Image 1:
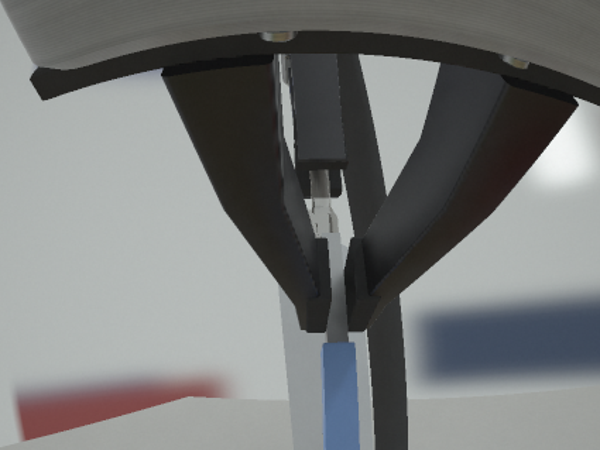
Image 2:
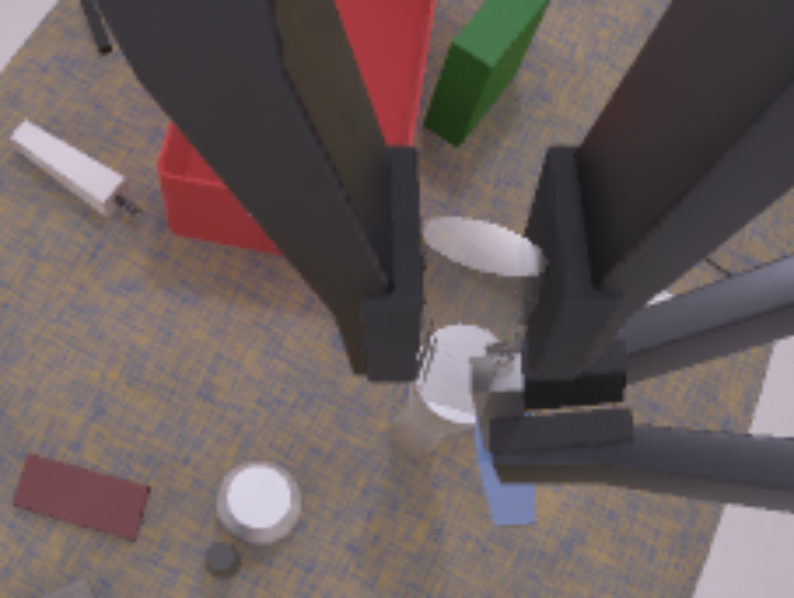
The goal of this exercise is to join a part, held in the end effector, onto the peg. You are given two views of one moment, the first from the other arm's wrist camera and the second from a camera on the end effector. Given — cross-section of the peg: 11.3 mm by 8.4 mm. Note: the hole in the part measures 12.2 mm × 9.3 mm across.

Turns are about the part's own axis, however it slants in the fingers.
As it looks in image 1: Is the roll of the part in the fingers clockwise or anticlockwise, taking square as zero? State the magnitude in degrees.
20° anticlockwise
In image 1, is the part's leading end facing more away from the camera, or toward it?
Toward
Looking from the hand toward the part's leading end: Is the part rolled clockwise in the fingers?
Yes
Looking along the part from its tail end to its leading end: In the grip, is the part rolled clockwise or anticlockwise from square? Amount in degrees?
20° clockwise
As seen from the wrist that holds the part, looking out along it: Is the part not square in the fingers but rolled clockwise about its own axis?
Yes
